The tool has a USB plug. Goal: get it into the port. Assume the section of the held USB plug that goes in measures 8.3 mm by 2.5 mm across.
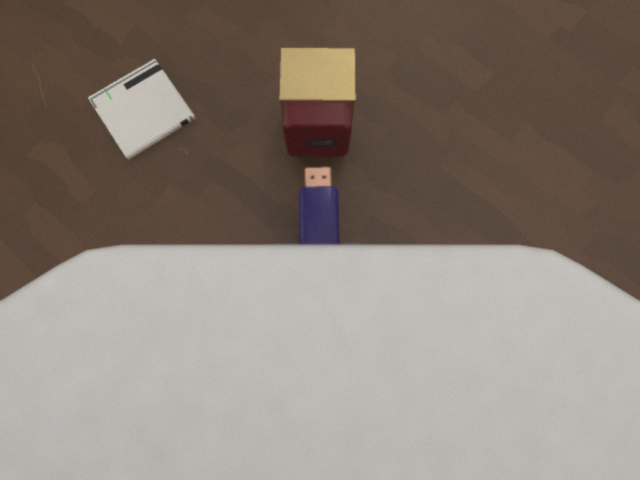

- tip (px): x=318, y=168
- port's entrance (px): x=321, y=142
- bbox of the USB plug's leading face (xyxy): [305, 166, 331, 169]
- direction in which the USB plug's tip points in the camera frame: [-0.02, -0.98, 0.18]
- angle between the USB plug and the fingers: 62°
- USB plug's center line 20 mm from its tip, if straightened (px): x=317, y=230
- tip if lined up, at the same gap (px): x=321, y=171
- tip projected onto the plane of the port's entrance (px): x=318, y=139

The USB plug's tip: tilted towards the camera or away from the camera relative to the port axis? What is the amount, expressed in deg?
towards, 2°

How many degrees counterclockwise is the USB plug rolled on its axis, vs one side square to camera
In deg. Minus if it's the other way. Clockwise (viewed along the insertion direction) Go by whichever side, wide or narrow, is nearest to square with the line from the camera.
0

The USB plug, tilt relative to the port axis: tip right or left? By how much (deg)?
left, 2°

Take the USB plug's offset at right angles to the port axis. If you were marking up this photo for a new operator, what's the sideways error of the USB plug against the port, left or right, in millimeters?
Left, 1 mm

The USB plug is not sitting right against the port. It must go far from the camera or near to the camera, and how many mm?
Far from the camera, by 3 mm.

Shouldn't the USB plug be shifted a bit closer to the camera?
No
